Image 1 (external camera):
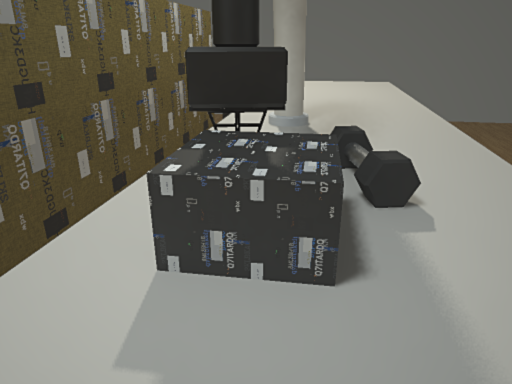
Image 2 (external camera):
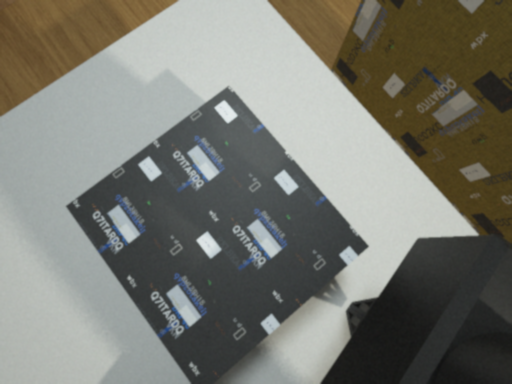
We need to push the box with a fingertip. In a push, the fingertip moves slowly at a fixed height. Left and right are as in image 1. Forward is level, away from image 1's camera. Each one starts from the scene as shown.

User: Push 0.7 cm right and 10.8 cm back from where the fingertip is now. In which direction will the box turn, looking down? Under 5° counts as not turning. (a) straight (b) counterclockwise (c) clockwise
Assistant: b

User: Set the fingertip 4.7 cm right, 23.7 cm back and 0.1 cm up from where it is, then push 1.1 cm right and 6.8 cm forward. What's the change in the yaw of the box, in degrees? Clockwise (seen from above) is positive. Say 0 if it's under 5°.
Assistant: -16

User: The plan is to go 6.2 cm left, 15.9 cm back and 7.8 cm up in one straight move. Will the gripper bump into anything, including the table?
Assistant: Yes

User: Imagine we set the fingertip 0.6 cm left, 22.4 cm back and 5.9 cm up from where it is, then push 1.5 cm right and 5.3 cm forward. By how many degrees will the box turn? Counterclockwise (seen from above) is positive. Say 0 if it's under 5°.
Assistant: 0

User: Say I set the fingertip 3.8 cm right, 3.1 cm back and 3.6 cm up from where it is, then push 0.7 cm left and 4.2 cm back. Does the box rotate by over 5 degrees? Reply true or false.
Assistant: false
